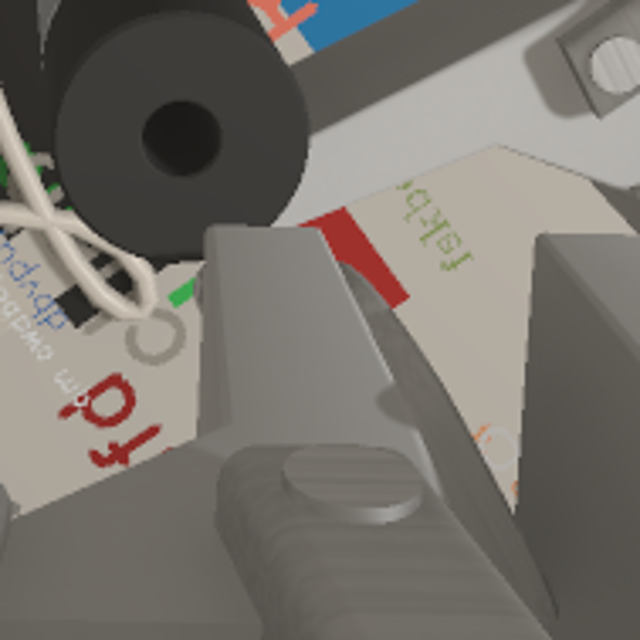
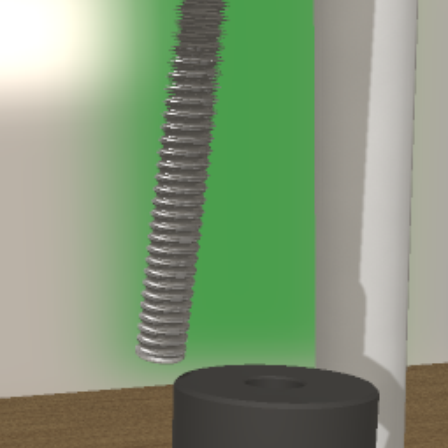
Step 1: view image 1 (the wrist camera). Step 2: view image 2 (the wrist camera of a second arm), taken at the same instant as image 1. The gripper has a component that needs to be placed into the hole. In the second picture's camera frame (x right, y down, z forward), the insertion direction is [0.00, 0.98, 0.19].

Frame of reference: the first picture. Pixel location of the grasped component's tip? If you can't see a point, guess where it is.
[224, 288]
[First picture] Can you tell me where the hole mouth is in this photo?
[180, 139]
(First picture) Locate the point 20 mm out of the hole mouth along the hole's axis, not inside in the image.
[211, 231]
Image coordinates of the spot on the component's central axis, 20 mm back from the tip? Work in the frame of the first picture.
[305, 357]
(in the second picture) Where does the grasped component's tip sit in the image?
[159, 355]
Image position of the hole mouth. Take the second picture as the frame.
[274, 382]
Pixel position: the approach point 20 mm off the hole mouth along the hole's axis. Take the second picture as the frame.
[283, 165]
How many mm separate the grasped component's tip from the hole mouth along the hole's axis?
2.2 mm
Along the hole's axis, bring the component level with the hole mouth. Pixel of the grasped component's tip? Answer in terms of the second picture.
[159, 378]
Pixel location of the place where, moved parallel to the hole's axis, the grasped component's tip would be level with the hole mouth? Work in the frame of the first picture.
[221, 277]
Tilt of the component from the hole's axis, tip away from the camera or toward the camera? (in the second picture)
Away
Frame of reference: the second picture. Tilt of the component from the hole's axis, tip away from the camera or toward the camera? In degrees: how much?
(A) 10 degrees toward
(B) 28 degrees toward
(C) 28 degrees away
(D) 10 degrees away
D
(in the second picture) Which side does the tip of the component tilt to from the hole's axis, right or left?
Left
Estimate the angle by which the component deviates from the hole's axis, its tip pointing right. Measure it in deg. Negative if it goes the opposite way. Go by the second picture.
-6
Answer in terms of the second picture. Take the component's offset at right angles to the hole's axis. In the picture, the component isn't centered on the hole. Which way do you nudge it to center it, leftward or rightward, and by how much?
Rightward, 10.9 mm
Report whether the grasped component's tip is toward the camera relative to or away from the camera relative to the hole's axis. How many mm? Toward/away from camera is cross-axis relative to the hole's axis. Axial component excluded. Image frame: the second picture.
Away, 0.1 mm
